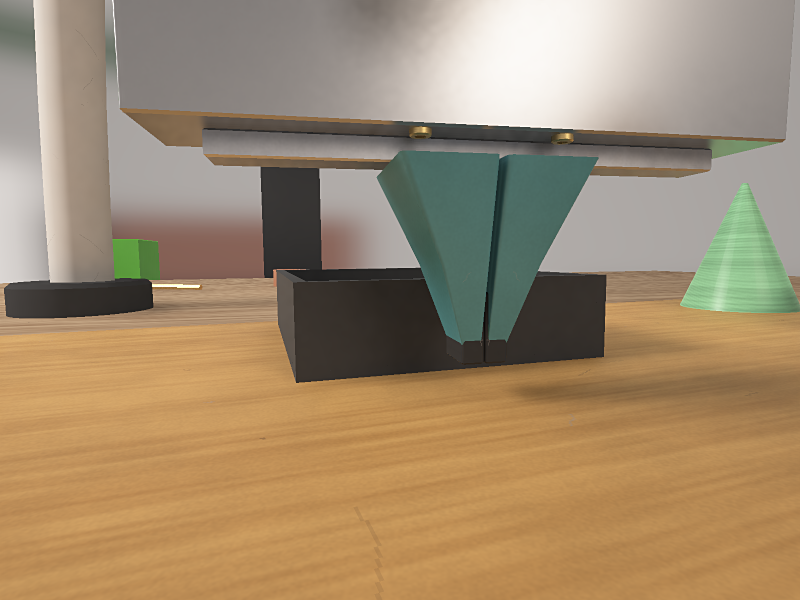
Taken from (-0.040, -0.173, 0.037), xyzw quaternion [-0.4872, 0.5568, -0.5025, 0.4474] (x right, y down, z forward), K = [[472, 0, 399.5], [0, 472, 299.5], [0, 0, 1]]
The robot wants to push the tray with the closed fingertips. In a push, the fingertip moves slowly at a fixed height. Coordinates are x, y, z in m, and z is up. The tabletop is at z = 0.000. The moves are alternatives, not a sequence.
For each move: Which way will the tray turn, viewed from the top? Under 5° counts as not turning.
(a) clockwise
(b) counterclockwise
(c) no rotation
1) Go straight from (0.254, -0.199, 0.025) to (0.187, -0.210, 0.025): a
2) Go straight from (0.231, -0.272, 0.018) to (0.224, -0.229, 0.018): b
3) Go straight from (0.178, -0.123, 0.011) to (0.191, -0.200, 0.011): a
